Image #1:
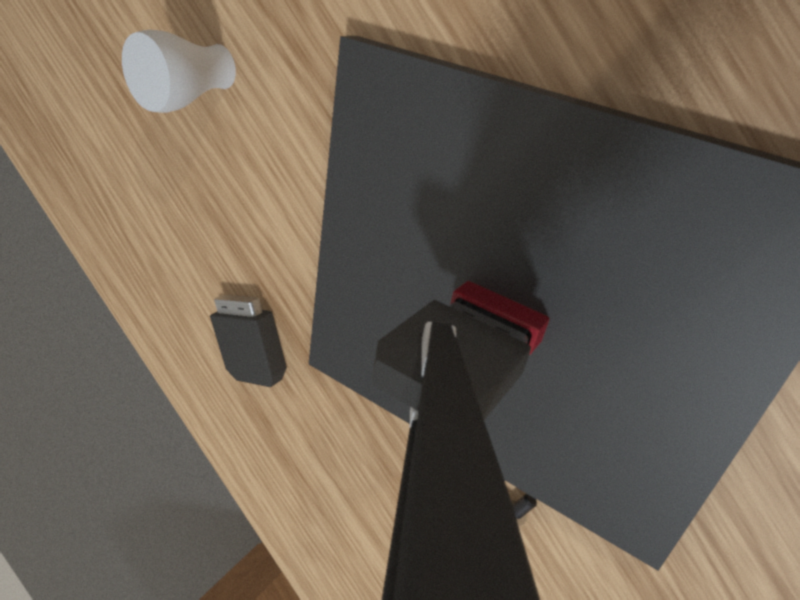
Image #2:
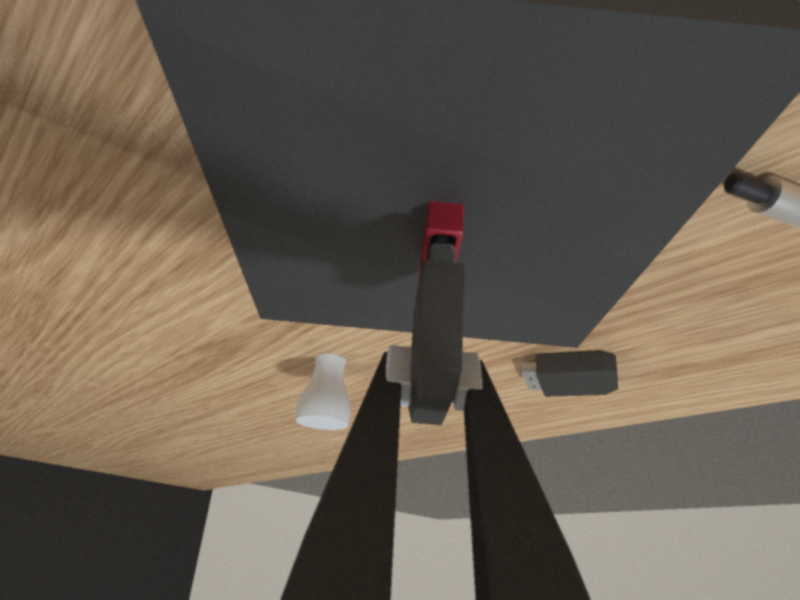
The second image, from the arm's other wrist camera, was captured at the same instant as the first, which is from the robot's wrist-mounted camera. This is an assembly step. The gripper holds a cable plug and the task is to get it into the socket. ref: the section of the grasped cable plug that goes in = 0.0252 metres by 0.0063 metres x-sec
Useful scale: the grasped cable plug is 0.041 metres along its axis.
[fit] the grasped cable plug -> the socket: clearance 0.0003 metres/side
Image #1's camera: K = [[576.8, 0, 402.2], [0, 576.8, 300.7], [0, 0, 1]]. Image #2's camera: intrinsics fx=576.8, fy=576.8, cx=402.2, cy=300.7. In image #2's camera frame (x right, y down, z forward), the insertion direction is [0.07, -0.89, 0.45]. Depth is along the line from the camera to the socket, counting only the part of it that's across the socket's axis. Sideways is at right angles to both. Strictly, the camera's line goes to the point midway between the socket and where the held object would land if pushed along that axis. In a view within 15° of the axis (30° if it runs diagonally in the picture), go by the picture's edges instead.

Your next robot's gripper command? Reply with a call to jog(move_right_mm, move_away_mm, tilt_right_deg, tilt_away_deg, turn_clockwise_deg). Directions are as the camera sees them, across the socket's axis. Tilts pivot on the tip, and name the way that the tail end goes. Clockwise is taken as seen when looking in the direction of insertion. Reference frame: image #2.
jog(0.1, 0.1, 0, 0, 0)
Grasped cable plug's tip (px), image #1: (487, 326)
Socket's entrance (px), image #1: (490, 322)
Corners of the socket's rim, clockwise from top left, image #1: (455, 295), (533, 331), (527, 351), (451, 314)
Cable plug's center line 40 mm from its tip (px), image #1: (415, 393)
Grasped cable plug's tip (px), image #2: (438, 267)
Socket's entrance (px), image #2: (439, 259)
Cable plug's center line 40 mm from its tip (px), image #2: (430, 408)
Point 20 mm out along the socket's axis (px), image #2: (435, 325)
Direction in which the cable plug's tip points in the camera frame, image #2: [0.07, -0.89, 0.45]
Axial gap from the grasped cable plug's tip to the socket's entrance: 2.6 mm
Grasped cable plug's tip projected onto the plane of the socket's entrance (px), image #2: (438, 259)
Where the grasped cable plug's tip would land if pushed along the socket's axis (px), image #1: (491, 322)
